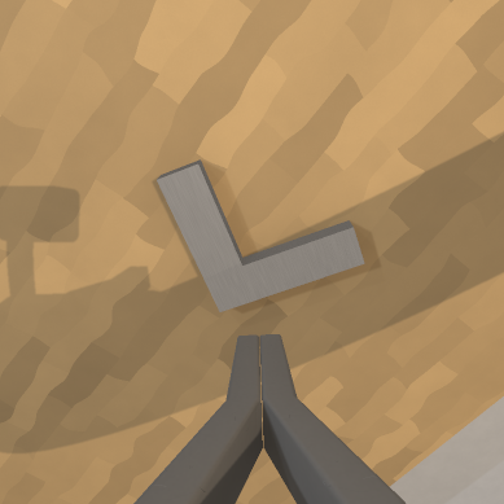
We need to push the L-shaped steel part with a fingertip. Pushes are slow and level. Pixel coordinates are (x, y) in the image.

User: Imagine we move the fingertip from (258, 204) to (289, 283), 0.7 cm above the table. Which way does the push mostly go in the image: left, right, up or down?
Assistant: down

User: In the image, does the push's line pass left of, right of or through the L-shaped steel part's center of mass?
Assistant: Right of it

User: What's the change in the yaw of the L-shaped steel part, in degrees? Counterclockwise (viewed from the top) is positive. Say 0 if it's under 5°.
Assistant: -21
